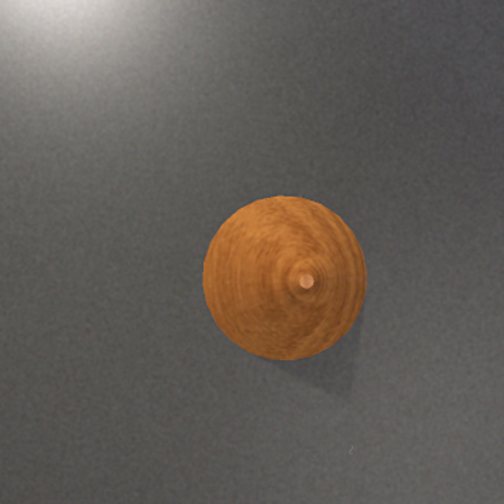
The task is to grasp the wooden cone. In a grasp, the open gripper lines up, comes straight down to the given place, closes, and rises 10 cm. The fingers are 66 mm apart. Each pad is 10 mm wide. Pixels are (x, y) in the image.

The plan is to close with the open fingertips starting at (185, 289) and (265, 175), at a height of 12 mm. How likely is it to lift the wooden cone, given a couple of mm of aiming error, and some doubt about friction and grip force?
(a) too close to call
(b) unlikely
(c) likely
b
